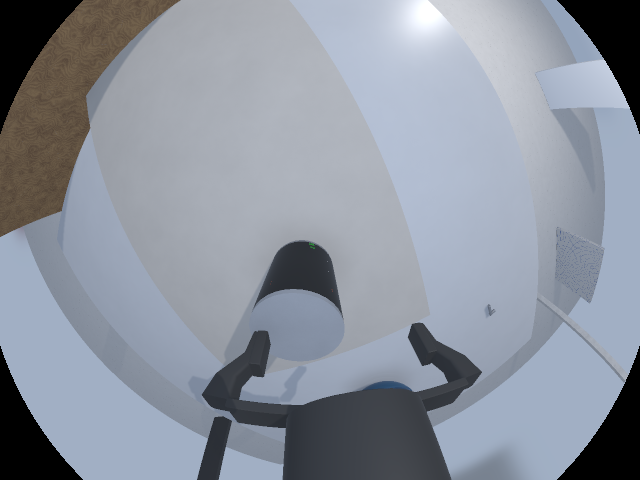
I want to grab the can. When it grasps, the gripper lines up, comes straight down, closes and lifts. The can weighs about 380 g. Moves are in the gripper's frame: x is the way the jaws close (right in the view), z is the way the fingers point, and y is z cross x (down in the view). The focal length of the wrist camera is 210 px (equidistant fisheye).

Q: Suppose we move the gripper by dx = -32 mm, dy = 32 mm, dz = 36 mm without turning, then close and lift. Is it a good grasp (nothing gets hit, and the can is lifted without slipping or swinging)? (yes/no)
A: no
